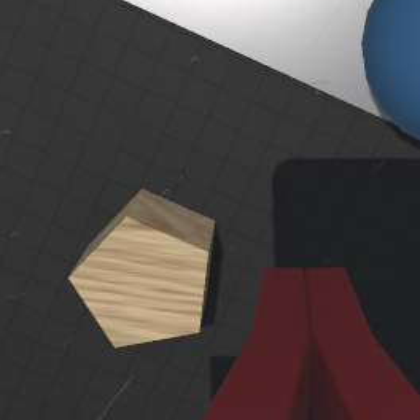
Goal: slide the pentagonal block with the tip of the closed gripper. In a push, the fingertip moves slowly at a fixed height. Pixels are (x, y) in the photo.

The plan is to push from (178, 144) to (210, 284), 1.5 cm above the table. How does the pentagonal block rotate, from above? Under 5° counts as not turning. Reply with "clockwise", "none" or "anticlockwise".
clockwise

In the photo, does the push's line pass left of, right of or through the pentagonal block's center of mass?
Right of it

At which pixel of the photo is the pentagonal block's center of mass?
(150, 267)
